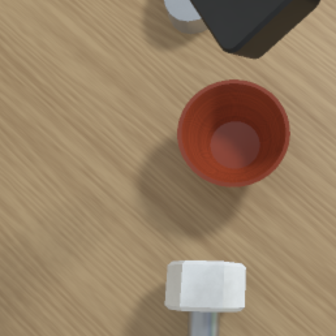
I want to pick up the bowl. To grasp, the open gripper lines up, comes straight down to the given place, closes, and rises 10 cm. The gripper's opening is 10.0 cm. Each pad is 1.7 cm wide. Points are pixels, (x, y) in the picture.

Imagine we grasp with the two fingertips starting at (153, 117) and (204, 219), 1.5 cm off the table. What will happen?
A finger catches its edge, and pushes it aside.
